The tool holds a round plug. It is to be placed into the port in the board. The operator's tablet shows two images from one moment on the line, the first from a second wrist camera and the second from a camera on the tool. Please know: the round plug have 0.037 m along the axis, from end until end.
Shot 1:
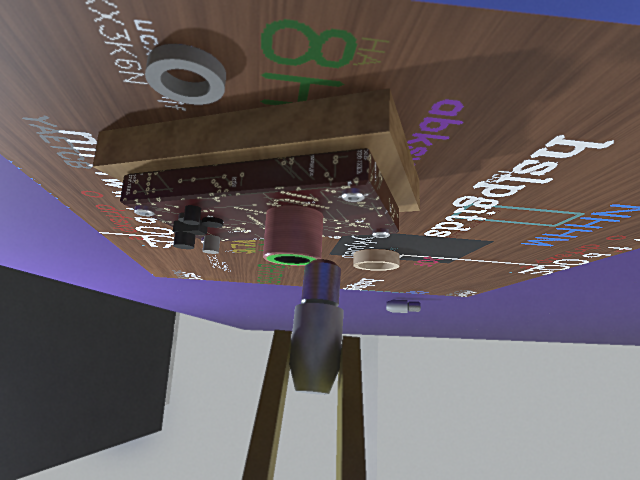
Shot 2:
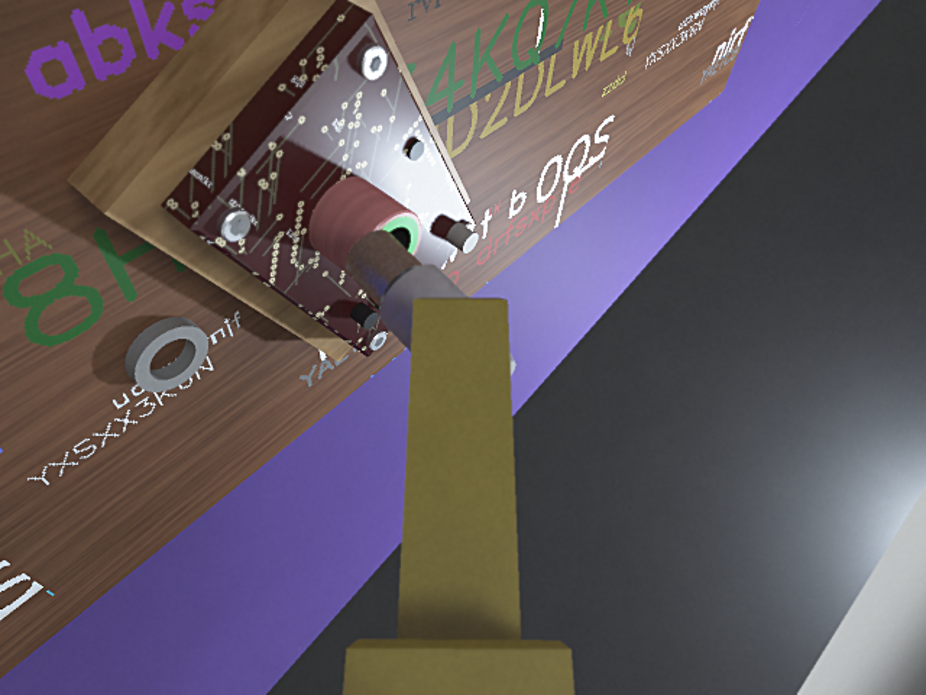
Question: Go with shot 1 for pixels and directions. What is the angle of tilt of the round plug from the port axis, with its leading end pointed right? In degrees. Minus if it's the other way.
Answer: 3
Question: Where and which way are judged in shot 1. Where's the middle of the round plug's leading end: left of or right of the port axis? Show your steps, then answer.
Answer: Leading end at x=323, y=263, port at x=292, y=259
Gap along the axis ≈ 2.4 mm
Pushed straight in, it lands at x=323, y=255
Its miss has a component of 31.2 px right
Scale that way ≈ 3.24 px/mm
Offset = 31.2 / 3.24 = 9.6 mm
Answer: right
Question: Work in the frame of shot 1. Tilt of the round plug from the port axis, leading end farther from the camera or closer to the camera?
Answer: farther
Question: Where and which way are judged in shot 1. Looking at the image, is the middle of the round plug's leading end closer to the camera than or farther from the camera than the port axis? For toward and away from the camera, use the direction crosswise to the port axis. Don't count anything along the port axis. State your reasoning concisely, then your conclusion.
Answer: Shot 1: leading end at x=323, y=263, port at x=292, y=259
Shot 2: leading end at x=364, y=248, port at x=391, y=251
Let g be the gap along the axis, d the offset away from shot 1's camera, and s the offset to the right in shot 1
s ≈ 9.6 mm
In shot 1 it looks 0.6 mm out along the axis: 0.98 g + 0.21 d - 0.01 s = 0.6
In shot 2 it looks 2.5 mm across the axis (down is positive): -0.88 d - 0.48 s = 2.5
Solving: g = 2.4 mm, d = -8.1 mm
Answer: closer
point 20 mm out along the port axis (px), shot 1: x=288, y=323
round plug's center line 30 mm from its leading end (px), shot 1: x=314, y=366
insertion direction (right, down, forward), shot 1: [0.05, -0.97, 0.25]
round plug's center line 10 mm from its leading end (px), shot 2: x=396, y=281
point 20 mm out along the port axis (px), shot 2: x=463, y=302
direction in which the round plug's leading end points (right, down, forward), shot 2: [-0.65, -0.66, 0.38]
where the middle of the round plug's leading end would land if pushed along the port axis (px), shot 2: x=355, y=242
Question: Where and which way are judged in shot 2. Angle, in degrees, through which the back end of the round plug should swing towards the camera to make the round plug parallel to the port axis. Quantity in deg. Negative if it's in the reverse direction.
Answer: -1
